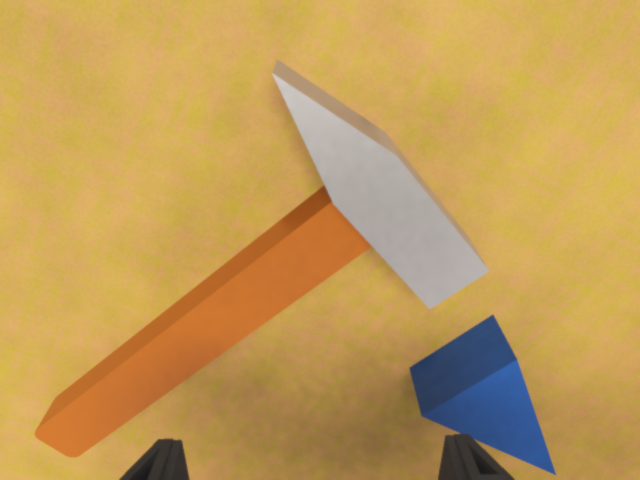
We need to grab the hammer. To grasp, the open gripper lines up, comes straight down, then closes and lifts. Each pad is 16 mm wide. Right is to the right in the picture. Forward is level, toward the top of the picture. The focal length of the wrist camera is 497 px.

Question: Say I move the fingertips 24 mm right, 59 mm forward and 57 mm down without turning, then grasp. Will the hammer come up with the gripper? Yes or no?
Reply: Yes

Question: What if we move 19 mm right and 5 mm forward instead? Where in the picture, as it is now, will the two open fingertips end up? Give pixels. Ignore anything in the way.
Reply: (260, 445) and (518, 440)

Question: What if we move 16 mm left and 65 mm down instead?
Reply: (181, 305) and (355, 303)

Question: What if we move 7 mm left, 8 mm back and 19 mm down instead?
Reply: (180, 420) and (398, 417)
